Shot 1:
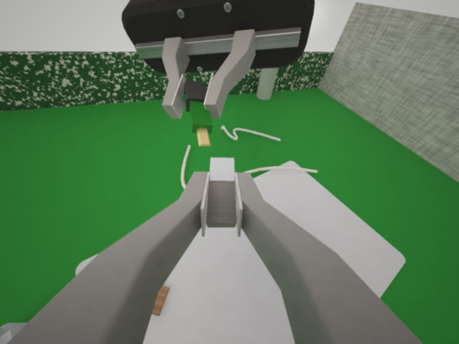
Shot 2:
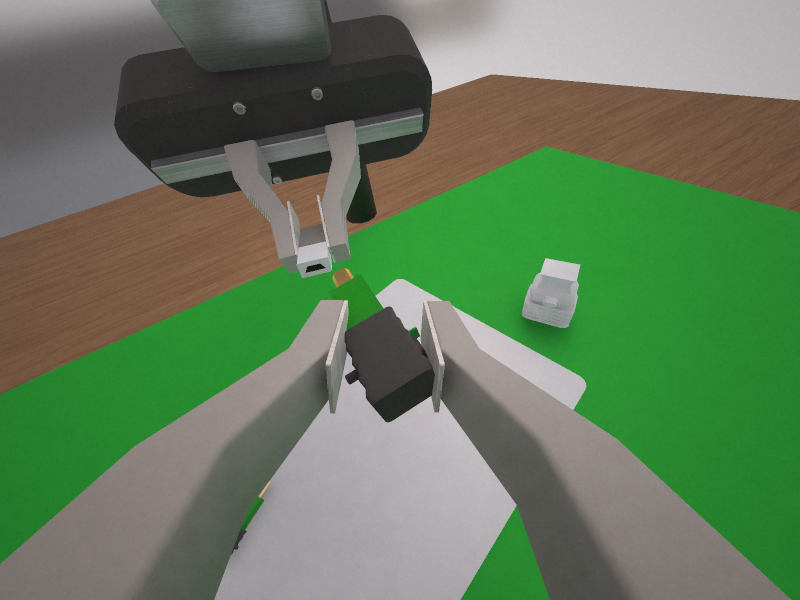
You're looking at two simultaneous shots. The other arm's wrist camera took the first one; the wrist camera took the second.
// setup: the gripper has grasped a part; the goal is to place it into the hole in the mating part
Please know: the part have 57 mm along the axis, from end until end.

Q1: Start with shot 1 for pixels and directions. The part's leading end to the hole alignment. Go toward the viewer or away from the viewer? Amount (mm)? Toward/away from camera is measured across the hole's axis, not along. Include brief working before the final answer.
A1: Shot 1: tip at (205, 144), hole at (222, 161)
Shot 2: tip at (339, 272), hole at (314, 267)
Let g be the gap along the axis, d the offset away from shot 1's camera, and s the offset to the right in shot 1
s ≈ -9.4 mm
In shot 1 it looks 8.9 mm out along the axis: 0.79 g - 0.62 d - 0.04 s = 8.9
In shot 2 it looks 1.3 mm out along the axis: 0.51 g + 0.8 d + 0.32 s = 1.3
Solving: g = 10.0 mm, d = -1.0 mm
=> Away, 1.0 mm

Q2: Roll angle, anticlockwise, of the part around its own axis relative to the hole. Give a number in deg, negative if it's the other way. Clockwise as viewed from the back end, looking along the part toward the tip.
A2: +12

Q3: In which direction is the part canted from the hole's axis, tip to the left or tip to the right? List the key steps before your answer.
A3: Tip at (205, 144)
50 mm back along its center line: (195, 92)
If it were straight, that would be at (210, 93)
The difference has a component of 14.2 px to the left
At about 1.44 px/mm, that's 14.2 / 1.44 = 9.9 mm
Its back end leans asin(9.9 / 50) = 11° that way, so its tip points to the right
=> Right
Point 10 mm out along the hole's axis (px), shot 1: (222, 147)
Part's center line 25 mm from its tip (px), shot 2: (361, 311)
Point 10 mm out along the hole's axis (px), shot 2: (314, 282)
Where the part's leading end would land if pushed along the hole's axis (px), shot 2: (337, 258)
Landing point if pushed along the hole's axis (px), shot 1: (203, 159)
